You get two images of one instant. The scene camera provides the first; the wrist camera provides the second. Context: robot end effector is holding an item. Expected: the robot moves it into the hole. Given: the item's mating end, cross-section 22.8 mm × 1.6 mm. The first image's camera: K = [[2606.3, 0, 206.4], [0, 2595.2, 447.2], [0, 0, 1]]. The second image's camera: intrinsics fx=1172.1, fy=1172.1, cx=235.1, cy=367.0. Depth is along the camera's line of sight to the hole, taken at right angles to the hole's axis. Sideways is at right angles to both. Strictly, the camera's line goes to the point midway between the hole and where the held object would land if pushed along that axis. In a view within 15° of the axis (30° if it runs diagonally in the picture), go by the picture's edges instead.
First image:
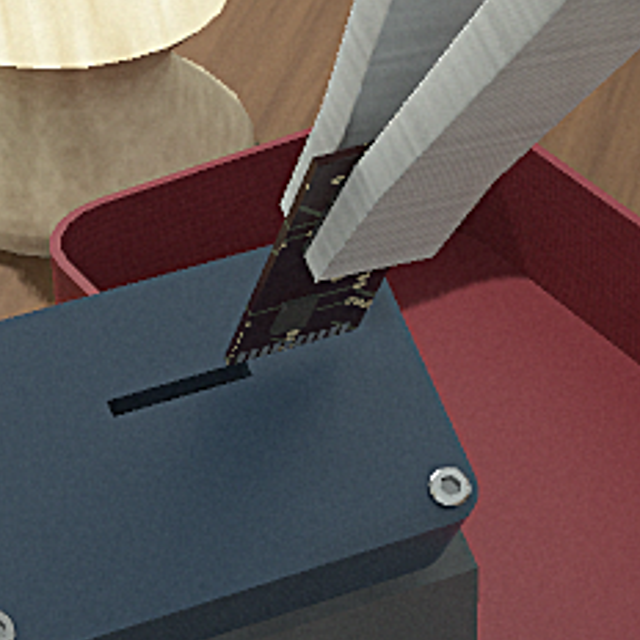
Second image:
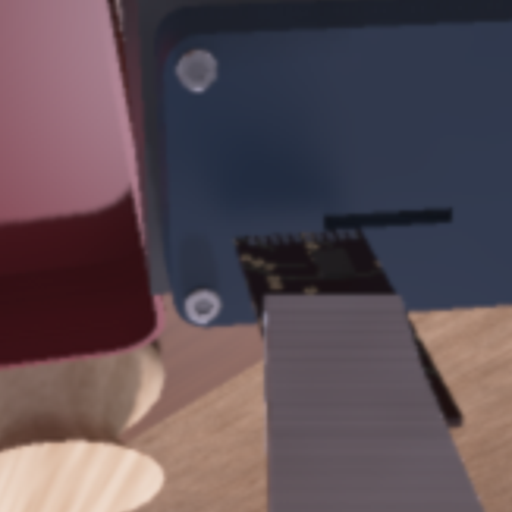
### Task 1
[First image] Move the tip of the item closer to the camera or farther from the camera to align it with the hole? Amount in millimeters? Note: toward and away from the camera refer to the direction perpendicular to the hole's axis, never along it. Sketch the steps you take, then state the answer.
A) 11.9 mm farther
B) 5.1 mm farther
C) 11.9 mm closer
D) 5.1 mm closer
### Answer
The first image: tip at [290, 343], hole at [180, 388]
The second image: tip at [297, 237], hole at [388, 219]
Let g be the gap along the axis, d the offset away from the first image's camera, and s the offset to the right in the first image
s ≈ 13.5 mm
In the first image it looks 13.0 mm out along the axis: 0.45 g + 0.89 d - 0.03 s = 13.0
In the second image it looks -14.9 mm across the axis (right is positive): -0.97 d - 0.25 s = -14.9
Solving: g = 6.3 mm, d = 11.9 mm
So: C
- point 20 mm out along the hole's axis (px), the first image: [201, 333]
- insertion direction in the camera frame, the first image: [-0.17, 0.40, 0.90]
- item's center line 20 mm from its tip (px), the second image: [318, 285]
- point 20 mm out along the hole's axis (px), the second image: [417, 264]
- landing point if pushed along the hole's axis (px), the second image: [291, 224]
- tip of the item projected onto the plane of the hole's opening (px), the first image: [283, 359]
